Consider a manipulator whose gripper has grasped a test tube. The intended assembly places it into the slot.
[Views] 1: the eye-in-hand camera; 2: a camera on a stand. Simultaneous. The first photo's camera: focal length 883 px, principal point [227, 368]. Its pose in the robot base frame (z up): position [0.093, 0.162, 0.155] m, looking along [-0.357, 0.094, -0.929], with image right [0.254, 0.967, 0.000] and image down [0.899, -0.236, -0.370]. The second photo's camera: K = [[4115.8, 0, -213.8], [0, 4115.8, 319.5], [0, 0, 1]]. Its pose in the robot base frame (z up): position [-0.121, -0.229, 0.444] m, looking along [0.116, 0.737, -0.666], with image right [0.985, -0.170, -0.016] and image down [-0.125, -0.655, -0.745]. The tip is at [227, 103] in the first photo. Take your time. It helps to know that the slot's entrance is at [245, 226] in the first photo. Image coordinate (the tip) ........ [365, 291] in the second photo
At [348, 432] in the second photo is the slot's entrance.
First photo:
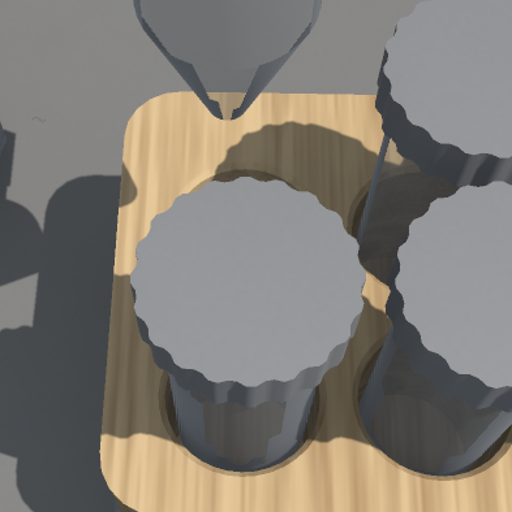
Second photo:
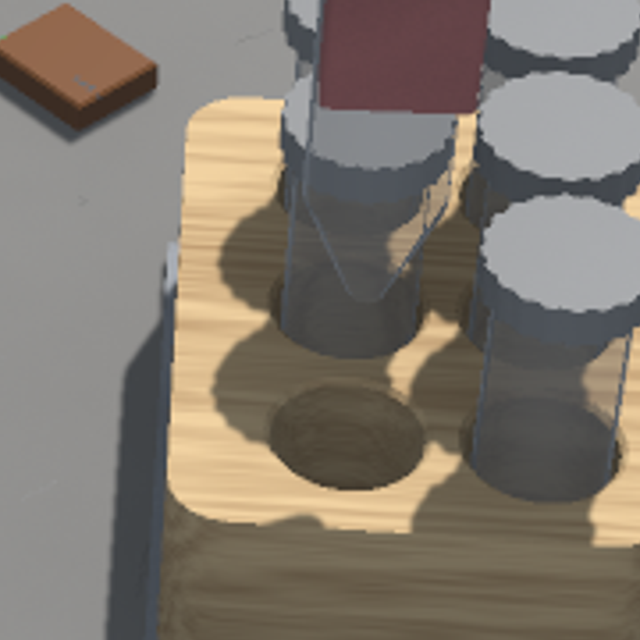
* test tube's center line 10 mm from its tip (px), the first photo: [227, 46]
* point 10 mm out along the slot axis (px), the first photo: [246, 190]
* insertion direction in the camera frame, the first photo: [0.00, 0.37, 0.93]
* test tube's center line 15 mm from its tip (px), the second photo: [374, 208]
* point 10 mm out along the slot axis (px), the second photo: [353, 381]
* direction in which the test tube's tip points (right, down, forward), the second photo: [0.02, 0.75, 0.67]
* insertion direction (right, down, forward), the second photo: [0.02, 0.75, 0.67]
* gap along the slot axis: 30 mm
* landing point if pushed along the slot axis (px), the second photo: [349, 446]
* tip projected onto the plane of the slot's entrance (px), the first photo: [227, 227]

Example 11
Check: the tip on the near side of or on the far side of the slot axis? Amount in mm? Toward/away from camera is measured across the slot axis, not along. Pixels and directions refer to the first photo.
0 mm

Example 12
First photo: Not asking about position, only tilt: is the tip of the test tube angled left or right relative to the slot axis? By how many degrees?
0 degrees

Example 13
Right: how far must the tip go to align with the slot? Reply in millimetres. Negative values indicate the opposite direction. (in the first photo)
3

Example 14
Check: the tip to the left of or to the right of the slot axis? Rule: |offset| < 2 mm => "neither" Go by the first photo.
left
